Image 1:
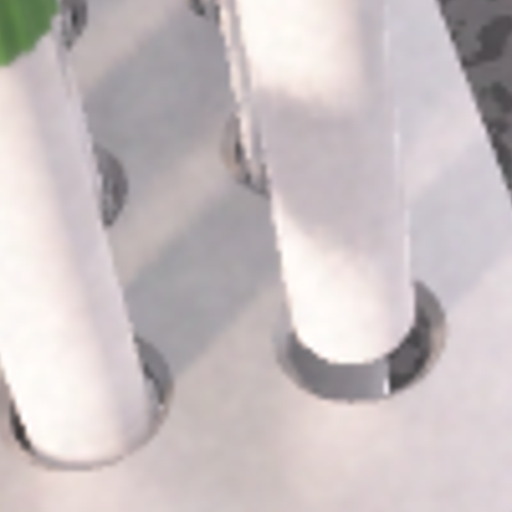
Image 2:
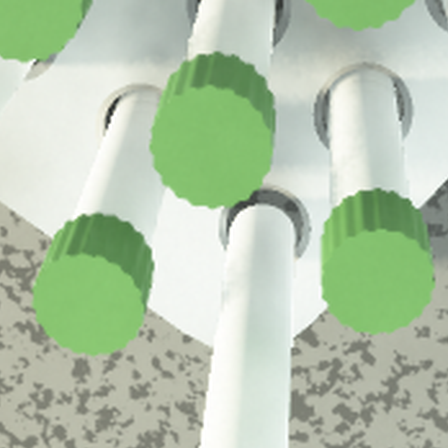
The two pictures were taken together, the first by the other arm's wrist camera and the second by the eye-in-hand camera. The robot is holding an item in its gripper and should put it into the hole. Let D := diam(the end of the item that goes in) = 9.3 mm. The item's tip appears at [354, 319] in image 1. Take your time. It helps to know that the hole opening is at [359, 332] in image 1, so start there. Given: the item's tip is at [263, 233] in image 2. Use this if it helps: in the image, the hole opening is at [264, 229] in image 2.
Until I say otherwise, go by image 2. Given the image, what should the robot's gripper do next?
It's lined up and straight, so slide it straight in.
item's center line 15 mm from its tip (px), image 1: [336, 187]
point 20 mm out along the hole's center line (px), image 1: [336, 155]
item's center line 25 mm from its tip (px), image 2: [255, 317]
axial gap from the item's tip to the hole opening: 0.002 m
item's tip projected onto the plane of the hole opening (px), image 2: [263, 228]
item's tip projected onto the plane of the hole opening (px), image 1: [356, 333]
